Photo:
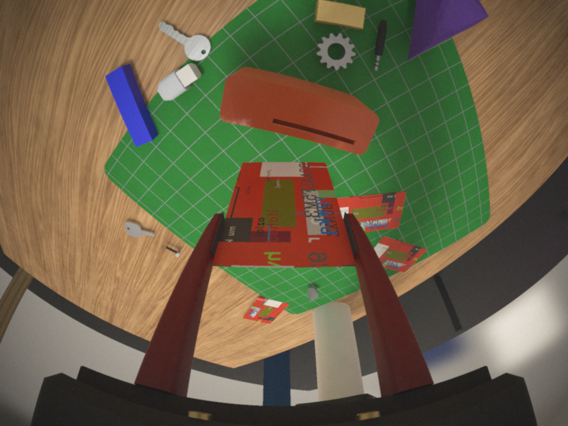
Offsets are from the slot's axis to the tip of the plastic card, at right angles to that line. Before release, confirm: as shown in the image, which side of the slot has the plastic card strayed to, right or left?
Left

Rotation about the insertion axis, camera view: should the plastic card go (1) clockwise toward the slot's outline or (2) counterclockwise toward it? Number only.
1

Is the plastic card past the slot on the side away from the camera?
Yes
